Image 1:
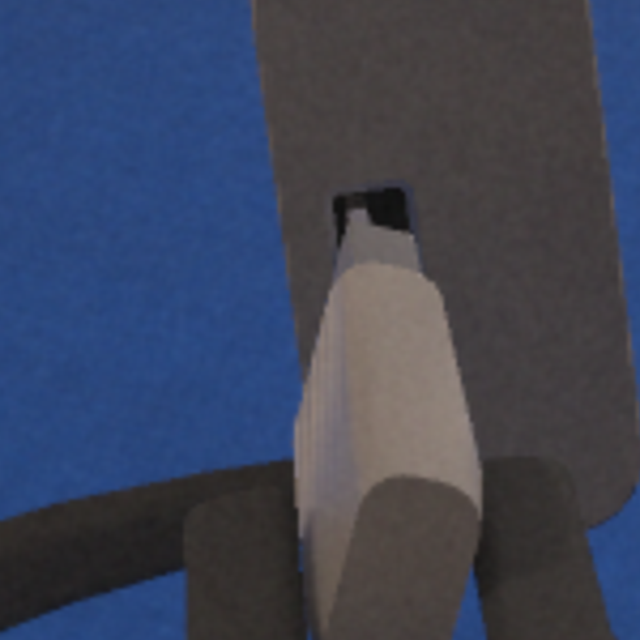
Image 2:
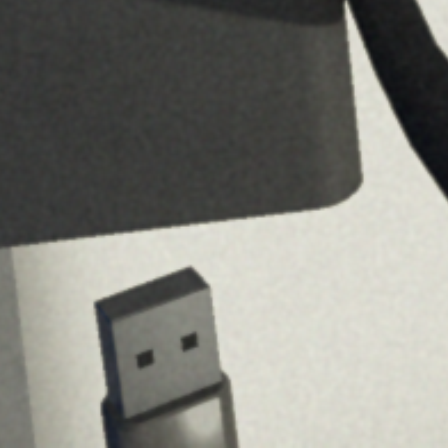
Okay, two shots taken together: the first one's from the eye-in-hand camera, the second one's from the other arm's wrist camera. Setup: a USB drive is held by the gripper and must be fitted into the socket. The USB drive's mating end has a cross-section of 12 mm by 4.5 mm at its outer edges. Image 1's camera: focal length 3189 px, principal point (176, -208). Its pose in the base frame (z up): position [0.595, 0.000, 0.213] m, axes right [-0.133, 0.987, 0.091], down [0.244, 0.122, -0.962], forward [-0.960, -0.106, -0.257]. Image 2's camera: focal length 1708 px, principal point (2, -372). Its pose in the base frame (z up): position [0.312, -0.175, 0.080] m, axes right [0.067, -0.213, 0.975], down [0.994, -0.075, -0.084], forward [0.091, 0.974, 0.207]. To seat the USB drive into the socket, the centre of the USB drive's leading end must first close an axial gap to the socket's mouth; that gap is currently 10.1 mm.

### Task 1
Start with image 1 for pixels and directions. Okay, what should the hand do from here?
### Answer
Twist the USB drive 22° counterclockwise, as seen from its tail end. Shift the USB drive 0.0017 m right and 0.0012 m to the far side. Then guide it straight in.
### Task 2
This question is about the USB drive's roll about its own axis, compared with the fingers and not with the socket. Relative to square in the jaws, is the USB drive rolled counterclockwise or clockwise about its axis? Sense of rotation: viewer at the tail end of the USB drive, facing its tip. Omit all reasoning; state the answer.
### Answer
Clockwise
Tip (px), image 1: (359, 311)
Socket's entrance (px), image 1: (379, 277)
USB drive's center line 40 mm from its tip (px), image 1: (393, 549)
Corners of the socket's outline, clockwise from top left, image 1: (331, 195), (404, 185), (427, 359), (355, 369)
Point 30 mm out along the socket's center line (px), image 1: (406, 432)
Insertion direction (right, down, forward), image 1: [0.01, -0.16, 0.99]
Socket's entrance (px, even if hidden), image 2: (127, 200)
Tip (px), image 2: (151, 292)
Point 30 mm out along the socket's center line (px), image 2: (161, 442)
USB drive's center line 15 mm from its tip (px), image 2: (168, 413)
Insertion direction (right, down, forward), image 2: [-0.14, -0.97, -0.22]
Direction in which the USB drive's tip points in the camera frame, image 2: [-0.14, -0.97, -0.22]
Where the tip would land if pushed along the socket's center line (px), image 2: (140, 208)
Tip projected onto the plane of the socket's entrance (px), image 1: (352, 264)
